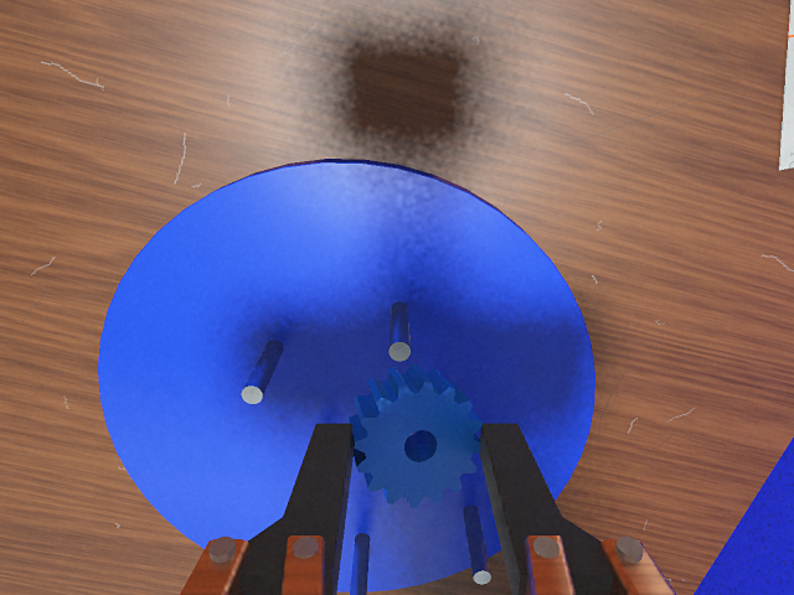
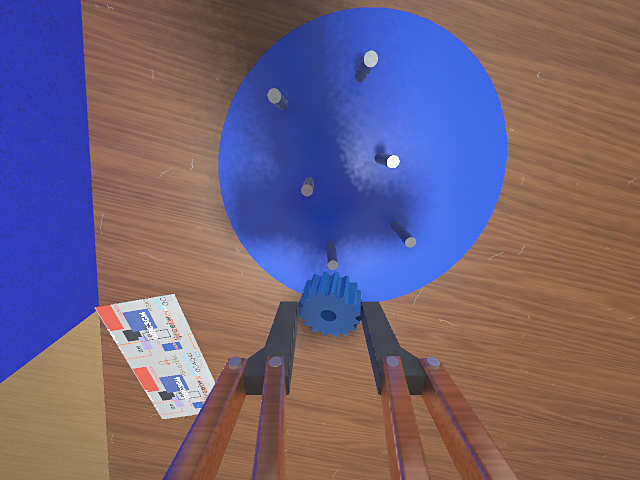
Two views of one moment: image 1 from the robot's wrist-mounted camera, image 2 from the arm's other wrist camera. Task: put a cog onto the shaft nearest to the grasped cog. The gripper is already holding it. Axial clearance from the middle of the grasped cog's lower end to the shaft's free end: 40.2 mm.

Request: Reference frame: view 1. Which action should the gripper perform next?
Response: Tilt the cog's tail end 11 deg left and 12 deg to the far side, pivoting on its leading end. Move the cog 2 mm left and 2 mm to the near side. Then push it straight on.

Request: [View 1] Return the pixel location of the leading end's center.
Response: [407, 421]

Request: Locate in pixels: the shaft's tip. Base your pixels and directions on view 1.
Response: [399, 351]

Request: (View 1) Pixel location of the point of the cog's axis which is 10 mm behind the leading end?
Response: [415, 436]

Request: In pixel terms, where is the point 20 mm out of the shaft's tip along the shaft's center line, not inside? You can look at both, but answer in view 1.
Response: [400, 380]

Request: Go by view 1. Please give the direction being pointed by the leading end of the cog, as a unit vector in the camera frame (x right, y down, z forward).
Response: [-0.19, -0.16, 0.97]

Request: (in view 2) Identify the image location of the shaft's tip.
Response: [332, 265]

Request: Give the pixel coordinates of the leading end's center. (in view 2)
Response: [332, 294]

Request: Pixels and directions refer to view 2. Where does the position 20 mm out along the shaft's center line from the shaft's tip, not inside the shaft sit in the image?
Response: [334, 279]

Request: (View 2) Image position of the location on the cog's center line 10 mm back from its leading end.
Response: [330, 307]

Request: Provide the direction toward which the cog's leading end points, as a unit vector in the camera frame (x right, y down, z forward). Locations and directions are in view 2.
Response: [0.19, -0.53, 0.83]

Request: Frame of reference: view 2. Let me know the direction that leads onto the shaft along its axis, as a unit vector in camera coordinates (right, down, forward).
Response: [0.00, -0.36, 0.93]

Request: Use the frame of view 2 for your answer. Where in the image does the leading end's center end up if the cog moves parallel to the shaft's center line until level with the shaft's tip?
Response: [330, 263]

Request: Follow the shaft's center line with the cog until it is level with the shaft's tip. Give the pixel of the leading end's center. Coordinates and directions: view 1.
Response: [405, 355]

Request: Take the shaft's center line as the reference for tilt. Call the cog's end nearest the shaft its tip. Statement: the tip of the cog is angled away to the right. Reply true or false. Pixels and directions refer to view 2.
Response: true

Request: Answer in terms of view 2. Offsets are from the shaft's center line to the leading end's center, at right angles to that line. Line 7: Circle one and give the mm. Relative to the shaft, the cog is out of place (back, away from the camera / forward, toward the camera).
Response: Forward, toward the camera, 2 mm

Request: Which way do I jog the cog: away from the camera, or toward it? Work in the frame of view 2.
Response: away
